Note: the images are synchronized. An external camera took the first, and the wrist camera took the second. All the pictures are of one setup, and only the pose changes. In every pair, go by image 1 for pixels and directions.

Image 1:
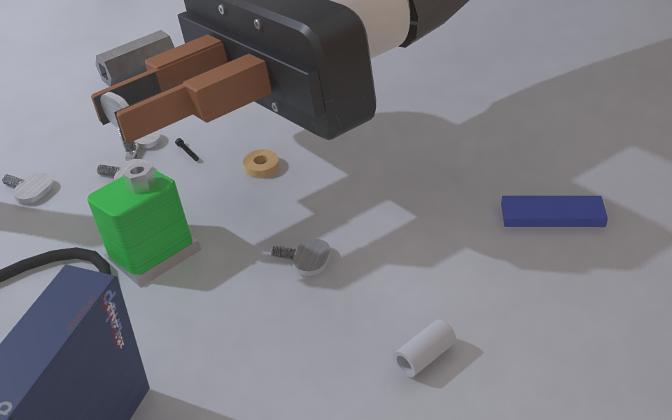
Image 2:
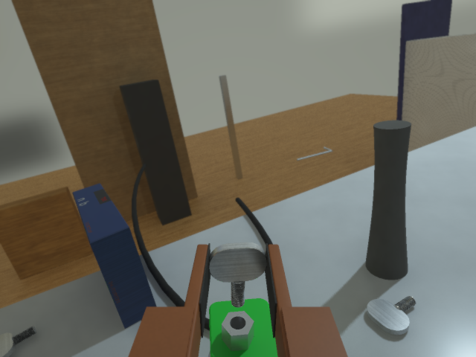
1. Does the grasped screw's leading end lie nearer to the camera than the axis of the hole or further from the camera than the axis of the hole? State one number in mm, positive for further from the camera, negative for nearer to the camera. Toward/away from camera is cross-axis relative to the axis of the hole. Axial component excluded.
0.0
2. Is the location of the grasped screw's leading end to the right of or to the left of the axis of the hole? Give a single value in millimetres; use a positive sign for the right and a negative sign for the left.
0.0
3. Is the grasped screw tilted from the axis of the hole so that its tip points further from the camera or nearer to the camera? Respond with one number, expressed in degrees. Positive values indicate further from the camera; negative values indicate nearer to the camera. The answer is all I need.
0

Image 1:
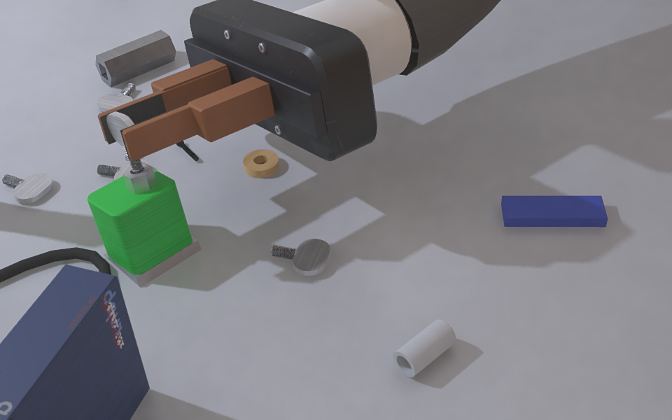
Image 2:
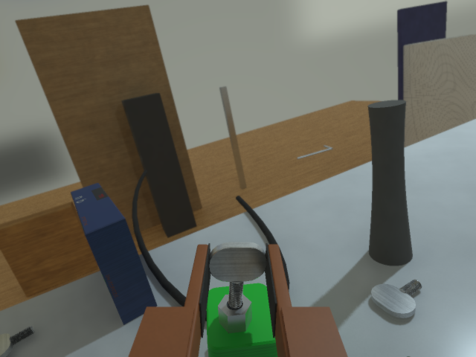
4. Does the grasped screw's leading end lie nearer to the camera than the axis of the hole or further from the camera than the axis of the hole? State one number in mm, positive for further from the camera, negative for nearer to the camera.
+0.3
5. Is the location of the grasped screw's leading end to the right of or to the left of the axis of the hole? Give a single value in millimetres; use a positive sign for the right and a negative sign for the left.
+0.3
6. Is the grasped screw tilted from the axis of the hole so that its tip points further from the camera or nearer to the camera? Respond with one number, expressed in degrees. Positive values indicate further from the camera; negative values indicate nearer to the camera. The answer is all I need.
-5
